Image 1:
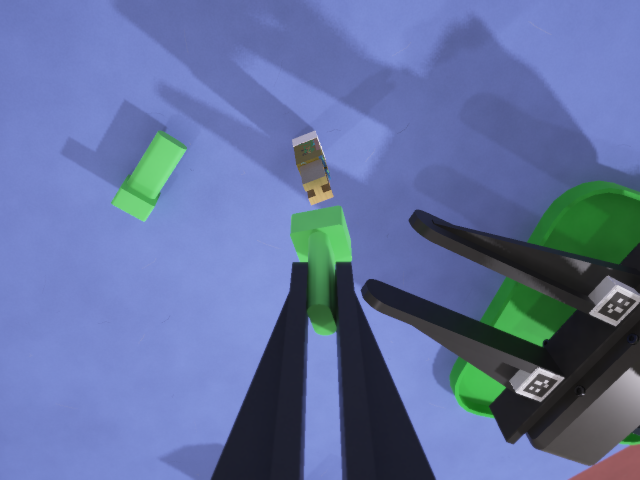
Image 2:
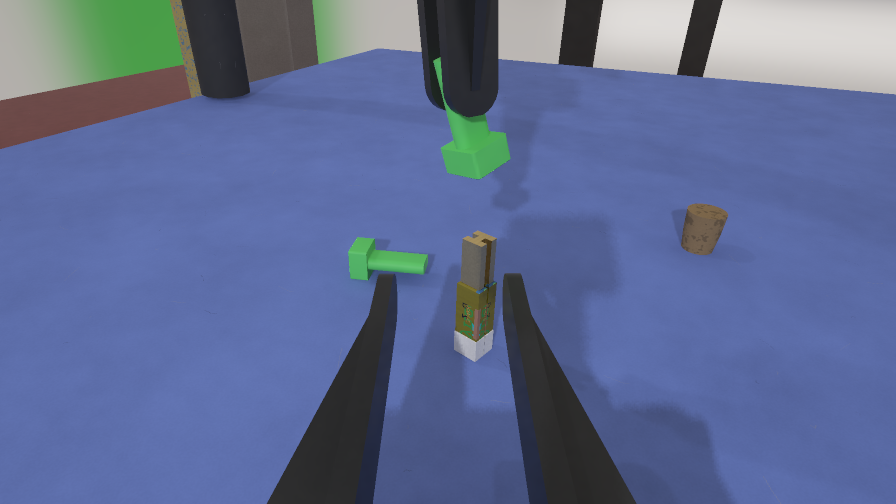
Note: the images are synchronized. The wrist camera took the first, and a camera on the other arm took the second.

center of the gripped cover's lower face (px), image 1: (321, 227)
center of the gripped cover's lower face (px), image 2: (478, 166)
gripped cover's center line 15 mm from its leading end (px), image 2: (469, 125)
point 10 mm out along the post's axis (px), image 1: (320, 201)
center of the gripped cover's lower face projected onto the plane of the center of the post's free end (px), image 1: (314, 194)
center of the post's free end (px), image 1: (318, 190)
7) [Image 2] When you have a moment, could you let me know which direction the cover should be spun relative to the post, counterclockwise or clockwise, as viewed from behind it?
Counterclockwise
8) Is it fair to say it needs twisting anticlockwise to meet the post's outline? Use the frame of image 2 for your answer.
Yes
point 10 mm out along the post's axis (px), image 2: (481, 214)
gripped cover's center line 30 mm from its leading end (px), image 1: (322, 296)
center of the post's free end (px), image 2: (479, 238)
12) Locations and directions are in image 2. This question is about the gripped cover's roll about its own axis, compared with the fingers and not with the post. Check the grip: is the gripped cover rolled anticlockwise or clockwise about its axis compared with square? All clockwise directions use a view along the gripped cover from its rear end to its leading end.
anticlockwise
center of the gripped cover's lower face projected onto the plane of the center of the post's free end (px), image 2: (474, 237)
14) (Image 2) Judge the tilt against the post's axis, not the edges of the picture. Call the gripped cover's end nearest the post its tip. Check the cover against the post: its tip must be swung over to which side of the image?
Left
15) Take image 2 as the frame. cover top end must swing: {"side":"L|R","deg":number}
{"side":"R","deg":15.3}
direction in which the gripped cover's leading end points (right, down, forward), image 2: [0.25, 0.82, 0.52]
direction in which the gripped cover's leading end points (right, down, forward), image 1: [0.00, -0.68, 0.73]
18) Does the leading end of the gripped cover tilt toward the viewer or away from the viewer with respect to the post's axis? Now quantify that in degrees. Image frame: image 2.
away, 3.9°
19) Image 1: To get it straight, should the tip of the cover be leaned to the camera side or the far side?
Lean it 13.7° to the far side.
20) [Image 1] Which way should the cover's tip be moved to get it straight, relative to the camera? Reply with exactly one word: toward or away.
away
